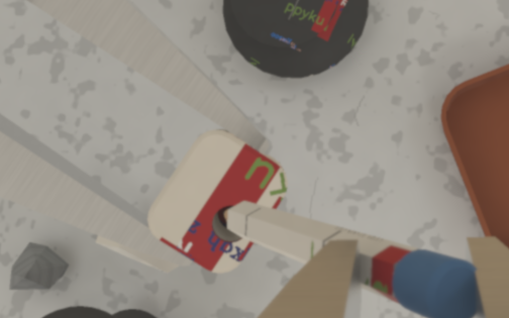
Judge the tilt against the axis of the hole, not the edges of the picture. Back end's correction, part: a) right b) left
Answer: b

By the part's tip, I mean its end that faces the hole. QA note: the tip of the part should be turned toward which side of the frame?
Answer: Right

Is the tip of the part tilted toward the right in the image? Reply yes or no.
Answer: no

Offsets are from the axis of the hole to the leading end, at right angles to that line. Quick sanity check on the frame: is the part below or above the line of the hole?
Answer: Above

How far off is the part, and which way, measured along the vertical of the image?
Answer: 7.0 mm toward the top

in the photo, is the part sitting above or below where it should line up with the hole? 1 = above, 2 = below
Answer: 1
